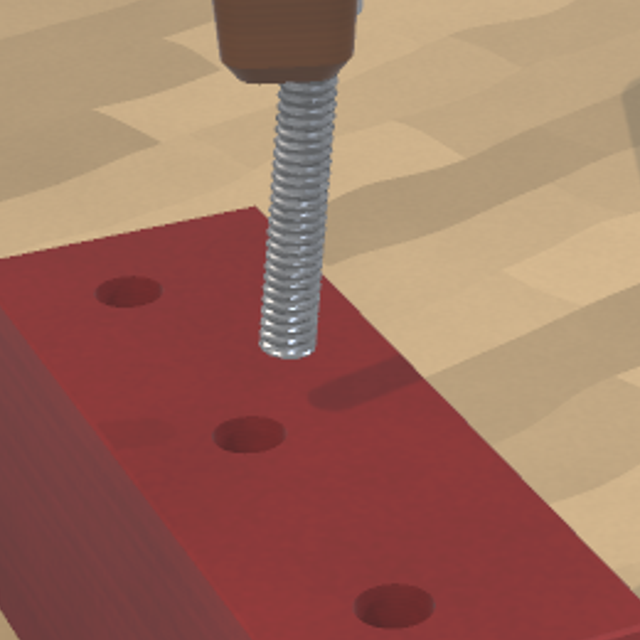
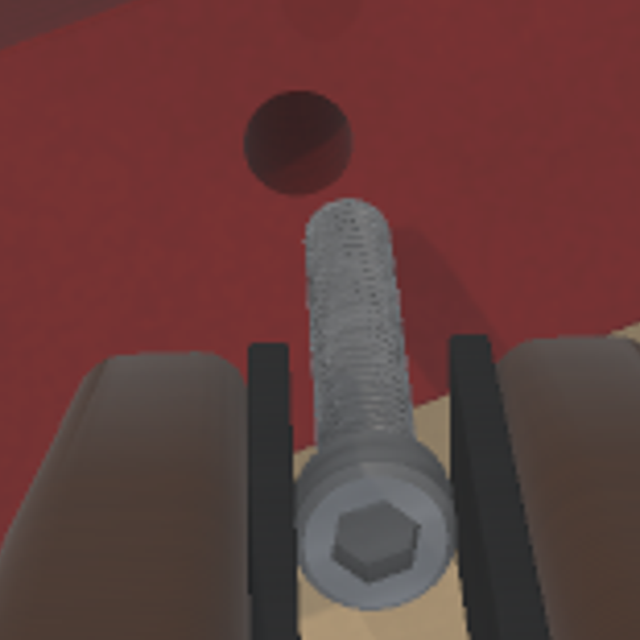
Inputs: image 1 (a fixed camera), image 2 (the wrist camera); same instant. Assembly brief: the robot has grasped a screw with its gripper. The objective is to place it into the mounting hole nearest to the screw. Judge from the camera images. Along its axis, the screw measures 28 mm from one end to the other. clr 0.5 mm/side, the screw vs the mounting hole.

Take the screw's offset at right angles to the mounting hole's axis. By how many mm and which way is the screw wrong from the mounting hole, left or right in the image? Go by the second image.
1.9 mm right
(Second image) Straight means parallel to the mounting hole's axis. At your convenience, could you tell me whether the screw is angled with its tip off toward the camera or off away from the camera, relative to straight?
Toward
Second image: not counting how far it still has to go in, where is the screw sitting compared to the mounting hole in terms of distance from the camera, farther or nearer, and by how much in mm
farther, 3.0 mm
